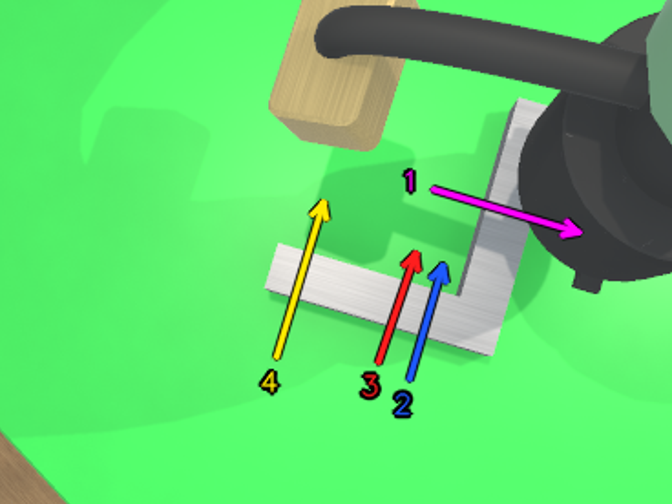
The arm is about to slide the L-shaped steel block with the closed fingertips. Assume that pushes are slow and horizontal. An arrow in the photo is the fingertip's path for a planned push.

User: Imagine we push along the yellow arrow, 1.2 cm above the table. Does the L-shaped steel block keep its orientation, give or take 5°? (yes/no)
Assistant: no
